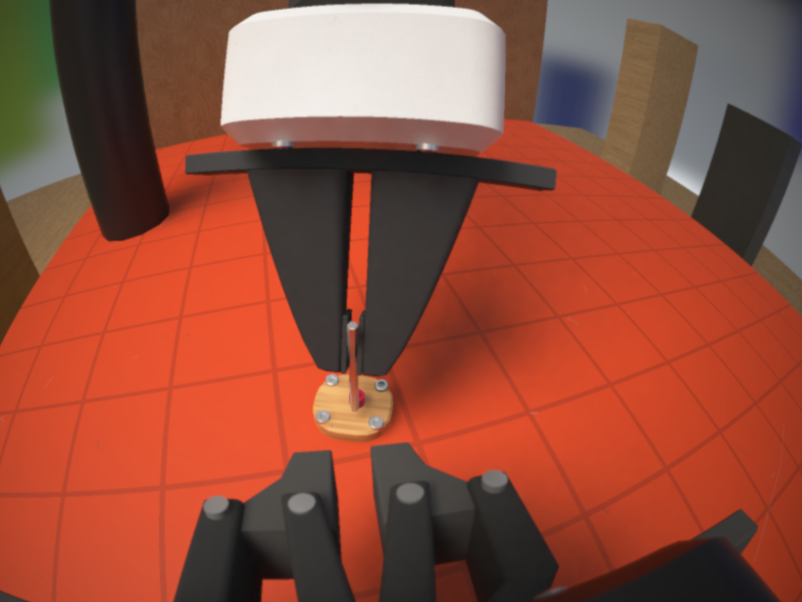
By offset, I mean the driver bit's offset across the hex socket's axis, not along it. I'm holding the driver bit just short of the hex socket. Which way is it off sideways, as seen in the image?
Left.
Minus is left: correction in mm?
1.1 mm
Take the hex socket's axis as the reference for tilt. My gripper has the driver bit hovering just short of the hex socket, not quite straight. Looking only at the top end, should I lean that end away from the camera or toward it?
Away from the camera.
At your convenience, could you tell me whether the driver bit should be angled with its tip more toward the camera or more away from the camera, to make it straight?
Toward
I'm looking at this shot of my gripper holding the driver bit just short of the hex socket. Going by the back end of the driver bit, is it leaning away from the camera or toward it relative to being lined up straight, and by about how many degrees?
Toward the camera, 6°
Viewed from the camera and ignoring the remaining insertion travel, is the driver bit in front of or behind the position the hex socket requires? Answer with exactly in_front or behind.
in_front
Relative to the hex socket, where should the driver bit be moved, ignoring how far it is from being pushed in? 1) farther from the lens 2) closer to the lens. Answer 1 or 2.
1
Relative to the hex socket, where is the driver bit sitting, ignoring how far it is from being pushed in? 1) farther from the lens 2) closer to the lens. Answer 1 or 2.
2
